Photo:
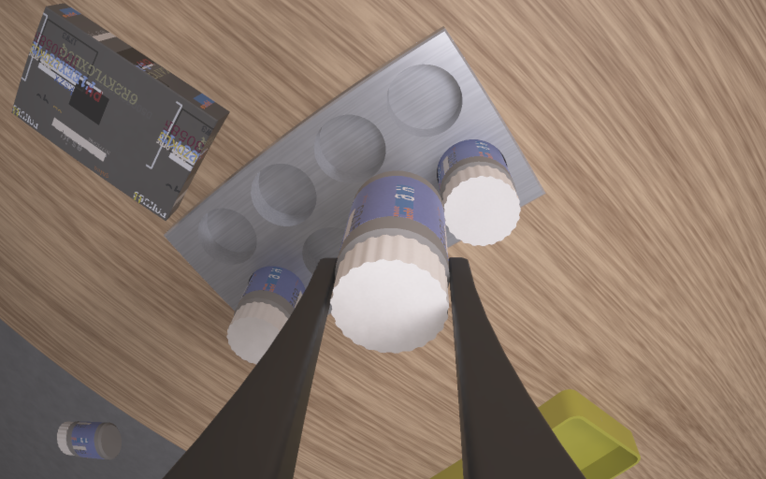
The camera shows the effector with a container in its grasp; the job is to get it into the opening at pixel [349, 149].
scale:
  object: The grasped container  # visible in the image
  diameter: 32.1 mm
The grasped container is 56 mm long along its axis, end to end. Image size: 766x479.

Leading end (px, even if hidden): (397, 210)
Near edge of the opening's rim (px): (357, 115)
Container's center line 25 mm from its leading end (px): (394, 247)
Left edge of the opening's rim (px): (314, 141)
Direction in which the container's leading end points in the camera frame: [0.00, -0.55, 0.83]
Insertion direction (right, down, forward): [0.00, -0.53, 0.85]
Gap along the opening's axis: 59.9 mm
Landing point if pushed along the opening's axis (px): (403, 155)
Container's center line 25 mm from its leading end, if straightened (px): (394, 245)
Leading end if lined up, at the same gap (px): (327, 202)

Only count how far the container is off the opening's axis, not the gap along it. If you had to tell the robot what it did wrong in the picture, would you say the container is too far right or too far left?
I'd say it's too far right.

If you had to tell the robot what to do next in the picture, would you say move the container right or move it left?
I'd say move it left.

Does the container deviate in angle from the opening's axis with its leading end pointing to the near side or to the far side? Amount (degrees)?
1° to the near side

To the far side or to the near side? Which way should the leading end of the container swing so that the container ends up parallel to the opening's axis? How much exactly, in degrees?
1° to the far side
